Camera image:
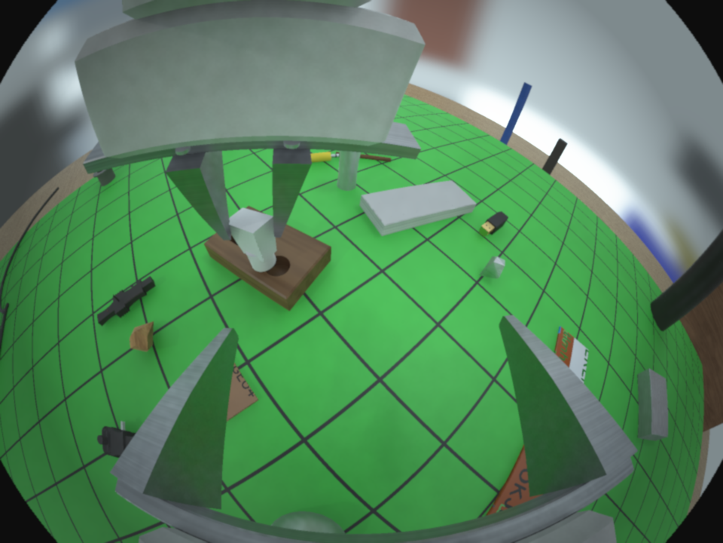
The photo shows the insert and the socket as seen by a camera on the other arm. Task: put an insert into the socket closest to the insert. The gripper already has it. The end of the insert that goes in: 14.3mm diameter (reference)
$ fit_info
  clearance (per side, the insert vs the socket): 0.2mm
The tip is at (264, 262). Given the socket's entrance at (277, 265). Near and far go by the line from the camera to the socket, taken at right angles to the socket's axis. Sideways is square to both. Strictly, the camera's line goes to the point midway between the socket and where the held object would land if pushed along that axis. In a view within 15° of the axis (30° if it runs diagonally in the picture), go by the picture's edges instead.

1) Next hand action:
Tilt the insert's tail end 5 degrees right and 10 degrees to the near side, pivoting on its tip. Move the insert 6.8 mm right and 3.1 mm to the near side. Then slide it straight in.
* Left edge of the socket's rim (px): (265, 269)
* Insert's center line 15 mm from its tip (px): (256, 242)
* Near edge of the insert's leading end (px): (266, 270)
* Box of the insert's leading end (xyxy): [253, 254, 275, 271]
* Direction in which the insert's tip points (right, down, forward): [0.04, 0.69, 0.73]
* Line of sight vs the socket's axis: 38 degrees
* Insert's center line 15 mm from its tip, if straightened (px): (259, 245)
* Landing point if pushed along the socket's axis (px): (264, 264)
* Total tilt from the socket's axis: 12 degrees
